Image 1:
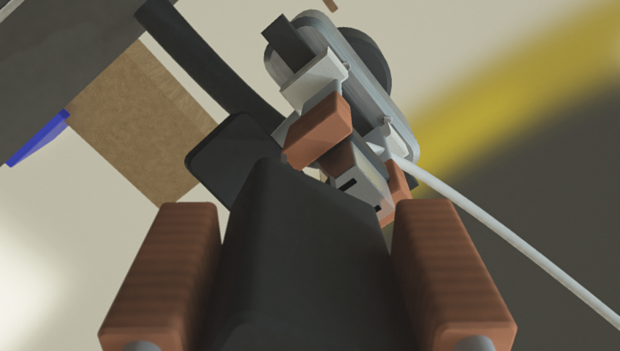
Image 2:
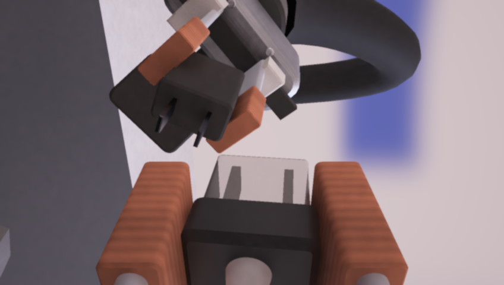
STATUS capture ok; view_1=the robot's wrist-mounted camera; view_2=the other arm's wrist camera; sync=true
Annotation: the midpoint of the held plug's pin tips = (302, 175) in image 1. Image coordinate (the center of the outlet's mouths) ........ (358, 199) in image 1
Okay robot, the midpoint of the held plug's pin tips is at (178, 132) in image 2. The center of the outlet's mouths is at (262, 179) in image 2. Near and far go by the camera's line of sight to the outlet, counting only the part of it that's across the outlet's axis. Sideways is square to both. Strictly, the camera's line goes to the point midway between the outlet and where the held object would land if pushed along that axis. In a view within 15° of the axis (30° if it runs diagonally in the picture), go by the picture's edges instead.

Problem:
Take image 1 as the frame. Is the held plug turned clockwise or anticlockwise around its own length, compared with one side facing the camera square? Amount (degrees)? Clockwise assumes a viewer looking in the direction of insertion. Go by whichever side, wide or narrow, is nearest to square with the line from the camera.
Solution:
31° clockwise
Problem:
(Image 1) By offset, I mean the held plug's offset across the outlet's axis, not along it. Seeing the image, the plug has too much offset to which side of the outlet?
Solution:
The left
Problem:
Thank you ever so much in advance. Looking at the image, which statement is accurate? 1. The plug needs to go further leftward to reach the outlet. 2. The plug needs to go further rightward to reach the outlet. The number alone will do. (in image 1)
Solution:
2
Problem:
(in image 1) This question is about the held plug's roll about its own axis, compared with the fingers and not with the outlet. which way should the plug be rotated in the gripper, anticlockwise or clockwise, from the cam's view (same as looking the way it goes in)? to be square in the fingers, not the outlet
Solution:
anticlockwise
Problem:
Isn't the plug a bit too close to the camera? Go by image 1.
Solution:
Yes
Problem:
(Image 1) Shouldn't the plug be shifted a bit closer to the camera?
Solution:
No
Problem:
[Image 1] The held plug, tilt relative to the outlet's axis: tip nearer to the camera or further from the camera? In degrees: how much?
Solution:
2° further
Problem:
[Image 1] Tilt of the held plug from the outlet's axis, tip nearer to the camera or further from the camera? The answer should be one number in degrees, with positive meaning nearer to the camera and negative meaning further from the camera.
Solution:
-2
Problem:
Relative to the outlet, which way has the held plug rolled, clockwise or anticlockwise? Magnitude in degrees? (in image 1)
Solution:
21° anticlockwise
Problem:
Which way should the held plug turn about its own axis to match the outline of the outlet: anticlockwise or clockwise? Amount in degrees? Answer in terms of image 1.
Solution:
21° clockwise
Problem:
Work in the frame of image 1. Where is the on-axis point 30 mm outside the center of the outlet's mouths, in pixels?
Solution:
(372, 265)
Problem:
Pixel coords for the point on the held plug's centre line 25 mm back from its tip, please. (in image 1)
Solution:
(304, 235)
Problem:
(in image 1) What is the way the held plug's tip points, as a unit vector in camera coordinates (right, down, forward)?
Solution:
[-0.04, -0.45, 0.89]
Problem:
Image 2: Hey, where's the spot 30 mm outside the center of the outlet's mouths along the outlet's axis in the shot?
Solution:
(270, 124)
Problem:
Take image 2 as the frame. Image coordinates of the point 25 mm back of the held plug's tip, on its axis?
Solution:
(196, 102)
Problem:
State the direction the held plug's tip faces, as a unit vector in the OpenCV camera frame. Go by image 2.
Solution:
[-0.09, 0.46, -0.88]
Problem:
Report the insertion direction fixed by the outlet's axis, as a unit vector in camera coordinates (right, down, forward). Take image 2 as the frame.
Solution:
[-0.11, 0.50, -0.86]
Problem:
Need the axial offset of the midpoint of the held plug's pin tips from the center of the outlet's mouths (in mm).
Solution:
23.4
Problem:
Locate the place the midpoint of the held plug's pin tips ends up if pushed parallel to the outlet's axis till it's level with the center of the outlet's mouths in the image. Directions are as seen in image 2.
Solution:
(152, 175)
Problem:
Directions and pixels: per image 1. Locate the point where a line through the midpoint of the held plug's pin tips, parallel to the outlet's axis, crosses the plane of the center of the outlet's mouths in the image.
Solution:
(301, 134)
